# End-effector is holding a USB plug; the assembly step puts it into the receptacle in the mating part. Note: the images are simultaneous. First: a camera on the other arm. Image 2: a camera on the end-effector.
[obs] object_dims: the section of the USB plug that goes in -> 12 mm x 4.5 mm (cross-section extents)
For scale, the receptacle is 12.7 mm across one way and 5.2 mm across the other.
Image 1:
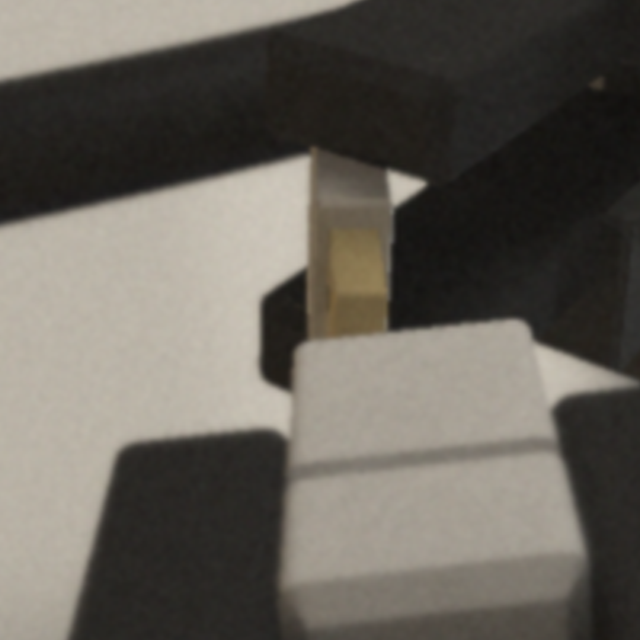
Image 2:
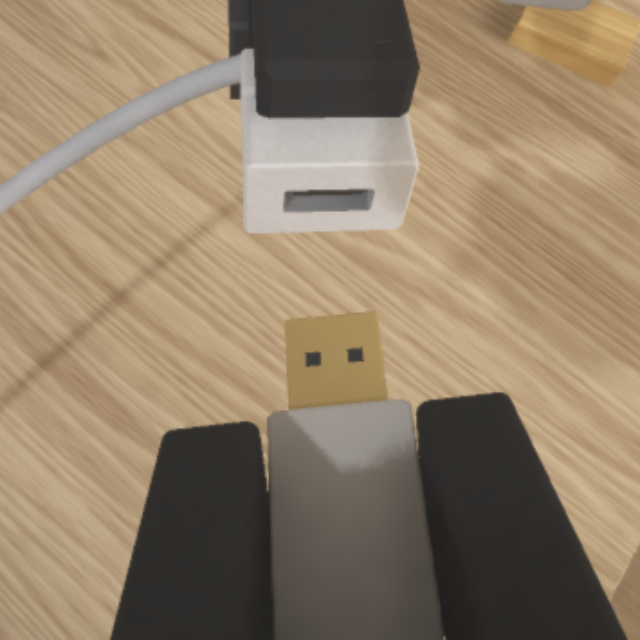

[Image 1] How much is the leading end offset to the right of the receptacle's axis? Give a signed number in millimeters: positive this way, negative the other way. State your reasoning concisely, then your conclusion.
Leading end at [357, 360], receptacle at [424, 475]
Gap along the axis ≈ 16.2 mm
Pushed straight in, it lands at [359, 492]
Its miss has a component of 66.1 px left
Scale that way ≈ 14.24 px/mm
Offset = 66.1 / 14.24 = 4.6 mm
Final answer: -4.6
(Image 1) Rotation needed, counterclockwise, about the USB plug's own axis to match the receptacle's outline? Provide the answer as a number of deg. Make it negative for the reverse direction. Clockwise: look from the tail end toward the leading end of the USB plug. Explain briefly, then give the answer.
Across its leading end, its midline runs from [329, 360] to [384, 360]
Matched to the receptacle, that would run from [329, 364] to [384, 357]
So it's rolled about 8° counterclockwise
Final answer: -8
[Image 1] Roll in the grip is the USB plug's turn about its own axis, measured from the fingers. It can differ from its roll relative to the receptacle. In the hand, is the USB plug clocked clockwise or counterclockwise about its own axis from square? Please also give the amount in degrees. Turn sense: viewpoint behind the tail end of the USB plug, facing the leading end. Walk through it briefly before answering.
Across its leading end, its midline runs from [329, 360] to [384, 360]
Square in the fingers, that would run from [329, 360] to [384, 360]
So it's rolled about 0°
Final answer: 0°
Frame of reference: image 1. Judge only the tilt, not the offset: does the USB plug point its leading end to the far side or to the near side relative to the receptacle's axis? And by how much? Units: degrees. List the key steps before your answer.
Leading end at [357, 360]
30 mm back along its center line: [343, 200]
If it were straight, that would be at [354, 196]
The difference has a component of 3.2 px to the far side
At about 8.76 px/mm, that's 3.2 / 8.76 = 0.4 mm
Its tail end leans asin(0.4 / 30) = 1° that way, so its leading end points to the near side
Final answer: 1° to the near side
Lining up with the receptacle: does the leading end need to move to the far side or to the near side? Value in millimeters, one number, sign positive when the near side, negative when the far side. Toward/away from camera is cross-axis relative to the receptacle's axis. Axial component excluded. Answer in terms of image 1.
0.9
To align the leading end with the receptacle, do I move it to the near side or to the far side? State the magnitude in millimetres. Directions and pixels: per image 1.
0.9 mm to the near side
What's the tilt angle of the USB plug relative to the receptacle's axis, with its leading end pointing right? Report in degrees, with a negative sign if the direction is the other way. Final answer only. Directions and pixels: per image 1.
2
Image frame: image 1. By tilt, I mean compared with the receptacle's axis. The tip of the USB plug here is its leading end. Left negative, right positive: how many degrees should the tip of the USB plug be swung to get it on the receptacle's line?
-2°
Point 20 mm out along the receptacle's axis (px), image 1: [410, 321]
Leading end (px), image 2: [331, 321]
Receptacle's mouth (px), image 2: [328, 200]
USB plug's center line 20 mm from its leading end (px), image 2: [345, 484]
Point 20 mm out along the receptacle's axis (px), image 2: [343, 332]
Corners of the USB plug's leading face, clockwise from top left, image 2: [284, 319], [376, 310], [376, 324], [287, 333]
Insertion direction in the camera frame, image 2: [-0.10, -0.77, 0.63]
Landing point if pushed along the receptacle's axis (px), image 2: [320, 220]
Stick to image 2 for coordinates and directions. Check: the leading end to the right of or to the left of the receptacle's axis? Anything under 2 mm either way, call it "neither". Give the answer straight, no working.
neither
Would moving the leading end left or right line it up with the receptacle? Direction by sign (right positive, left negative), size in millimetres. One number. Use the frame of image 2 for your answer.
1.4
